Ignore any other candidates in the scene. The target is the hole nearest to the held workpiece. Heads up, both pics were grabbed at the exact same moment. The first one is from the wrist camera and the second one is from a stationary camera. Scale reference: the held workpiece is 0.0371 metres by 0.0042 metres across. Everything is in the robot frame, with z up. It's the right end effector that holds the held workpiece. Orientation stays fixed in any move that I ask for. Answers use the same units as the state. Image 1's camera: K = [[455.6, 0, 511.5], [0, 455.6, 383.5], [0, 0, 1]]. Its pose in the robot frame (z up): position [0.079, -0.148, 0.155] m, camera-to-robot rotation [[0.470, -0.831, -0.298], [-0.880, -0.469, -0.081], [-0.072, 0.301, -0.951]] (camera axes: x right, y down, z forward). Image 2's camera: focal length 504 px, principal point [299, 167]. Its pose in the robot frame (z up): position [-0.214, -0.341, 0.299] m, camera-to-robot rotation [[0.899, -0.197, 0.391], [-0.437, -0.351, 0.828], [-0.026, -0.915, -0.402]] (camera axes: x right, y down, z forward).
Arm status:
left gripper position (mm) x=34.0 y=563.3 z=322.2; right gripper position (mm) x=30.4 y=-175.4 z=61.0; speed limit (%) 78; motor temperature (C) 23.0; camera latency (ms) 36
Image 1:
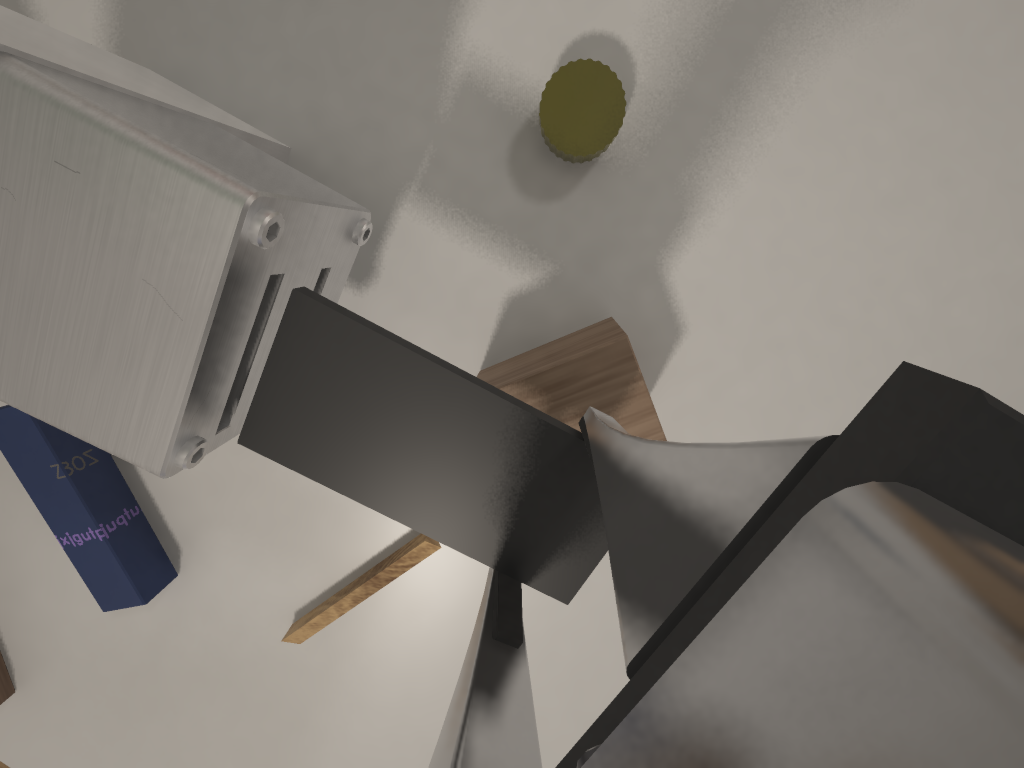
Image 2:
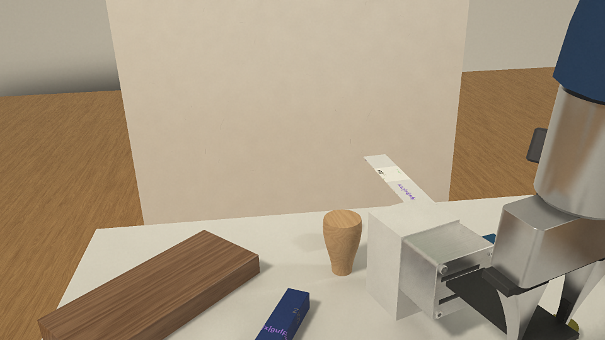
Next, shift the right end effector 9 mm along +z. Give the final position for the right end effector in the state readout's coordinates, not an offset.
x=30.4 y=-175.4 z=70.0
